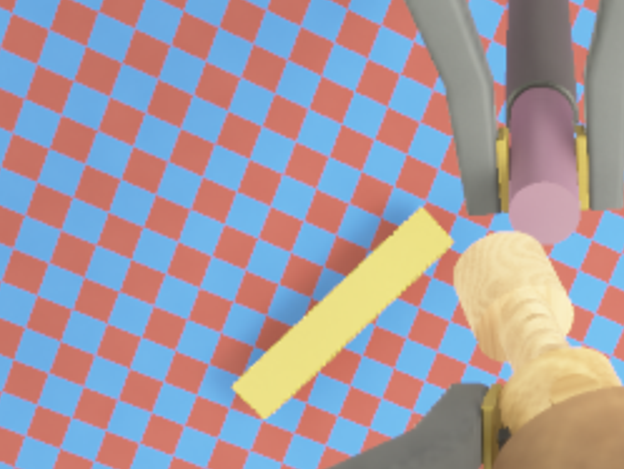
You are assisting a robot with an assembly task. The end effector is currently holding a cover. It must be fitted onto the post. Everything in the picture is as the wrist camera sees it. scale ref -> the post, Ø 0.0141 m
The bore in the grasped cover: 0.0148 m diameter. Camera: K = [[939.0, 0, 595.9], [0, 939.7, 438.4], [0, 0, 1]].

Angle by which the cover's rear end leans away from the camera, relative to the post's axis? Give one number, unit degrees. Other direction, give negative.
5
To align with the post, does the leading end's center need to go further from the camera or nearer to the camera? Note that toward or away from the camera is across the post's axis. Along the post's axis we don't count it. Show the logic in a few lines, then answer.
Leading end at (499, 270), post at (544, 214)
Gap along the axis ≈ 9.5 mm
Pushed straight on, it lands at (500, 242)
Its miss has a component of 29.2 px further from the camera
Scale that way ≈ 4.34 px/mm
Offset = 29.2 / 4.34 = 6.7 mm
So: Nearer
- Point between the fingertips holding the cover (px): (594, 415)
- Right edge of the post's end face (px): (580, 215)
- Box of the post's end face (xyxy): [508, 182, 580, 244]
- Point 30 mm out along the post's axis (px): (547, 307)
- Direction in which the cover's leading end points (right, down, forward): [-0.35, -0.73, 0.59]
